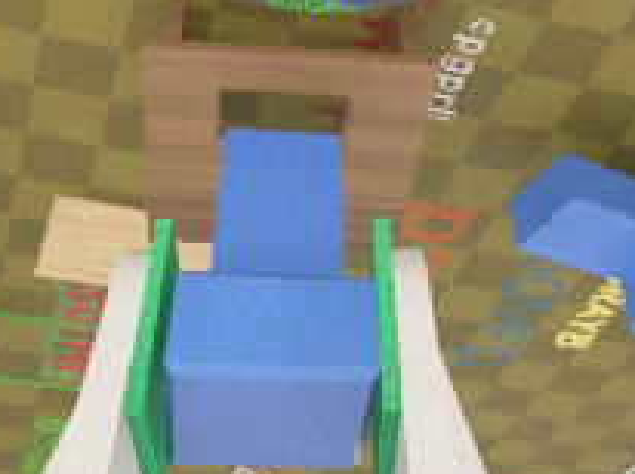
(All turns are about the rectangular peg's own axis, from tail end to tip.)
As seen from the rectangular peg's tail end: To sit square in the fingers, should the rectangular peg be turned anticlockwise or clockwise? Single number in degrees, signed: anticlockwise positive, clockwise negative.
4.6
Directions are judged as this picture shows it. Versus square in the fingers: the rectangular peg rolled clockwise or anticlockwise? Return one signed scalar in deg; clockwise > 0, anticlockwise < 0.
4.6
